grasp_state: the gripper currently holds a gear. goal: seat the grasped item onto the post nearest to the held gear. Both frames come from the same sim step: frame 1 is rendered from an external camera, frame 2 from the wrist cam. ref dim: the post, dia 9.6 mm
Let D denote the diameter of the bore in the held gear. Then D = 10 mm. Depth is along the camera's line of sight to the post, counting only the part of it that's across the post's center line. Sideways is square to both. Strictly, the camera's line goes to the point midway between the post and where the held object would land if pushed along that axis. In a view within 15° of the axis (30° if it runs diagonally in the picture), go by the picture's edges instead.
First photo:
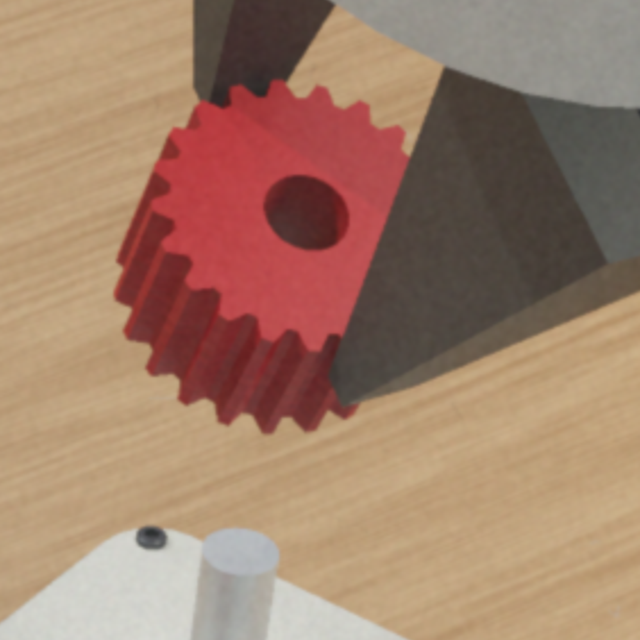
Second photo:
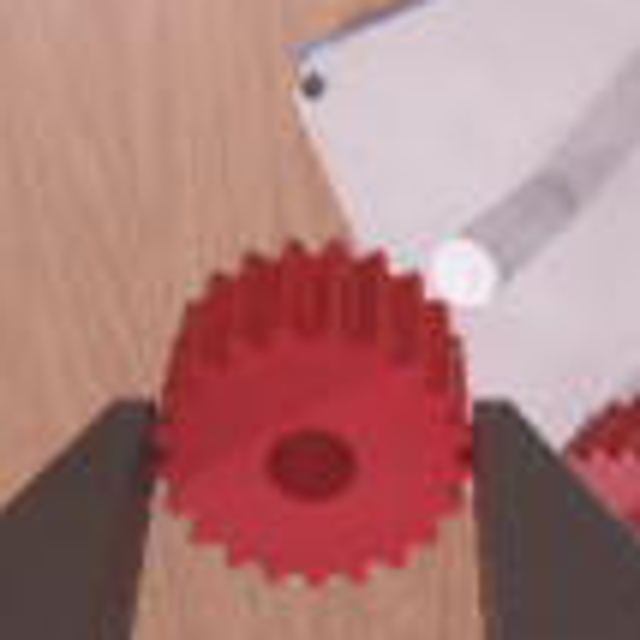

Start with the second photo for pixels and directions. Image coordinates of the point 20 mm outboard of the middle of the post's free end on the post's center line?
(398,329)
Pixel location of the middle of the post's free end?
(464,273)
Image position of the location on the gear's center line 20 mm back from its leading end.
(311,465)
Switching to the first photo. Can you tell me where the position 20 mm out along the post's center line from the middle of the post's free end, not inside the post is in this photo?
(258,418)
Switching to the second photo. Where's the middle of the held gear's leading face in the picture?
(317,367)
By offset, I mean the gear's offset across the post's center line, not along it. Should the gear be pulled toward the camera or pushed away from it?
pulled
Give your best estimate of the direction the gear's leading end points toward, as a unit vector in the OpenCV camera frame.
[0.00, -0.49, 0.87]
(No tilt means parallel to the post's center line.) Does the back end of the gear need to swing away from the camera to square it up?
Yes
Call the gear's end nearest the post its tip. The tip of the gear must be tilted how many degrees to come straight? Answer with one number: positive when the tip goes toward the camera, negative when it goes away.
+16°
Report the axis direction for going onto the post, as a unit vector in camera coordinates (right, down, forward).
[0.46, -0.36, 0.81]
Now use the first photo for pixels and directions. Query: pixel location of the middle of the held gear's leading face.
(261,301)
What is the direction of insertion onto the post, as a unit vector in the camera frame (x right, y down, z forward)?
[-0.16, 0.82, 0.55]
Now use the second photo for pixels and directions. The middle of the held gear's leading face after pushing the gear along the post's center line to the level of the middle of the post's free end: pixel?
(441,265)
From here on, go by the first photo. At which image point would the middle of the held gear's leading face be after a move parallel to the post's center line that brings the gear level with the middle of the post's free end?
(230,535)
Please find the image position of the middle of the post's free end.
(240,551)
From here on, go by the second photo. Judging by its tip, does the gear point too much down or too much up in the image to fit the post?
up
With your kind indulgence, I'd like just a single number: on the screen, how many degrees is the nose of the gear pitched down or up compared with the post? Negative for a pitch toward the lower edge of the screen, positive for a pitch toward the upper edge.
+23°
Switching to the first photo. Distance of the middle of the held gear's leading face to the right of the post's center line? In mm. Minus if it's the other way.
-1.5
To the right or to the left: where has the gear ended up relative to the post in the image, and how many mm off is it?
To the left, 1.5 mm
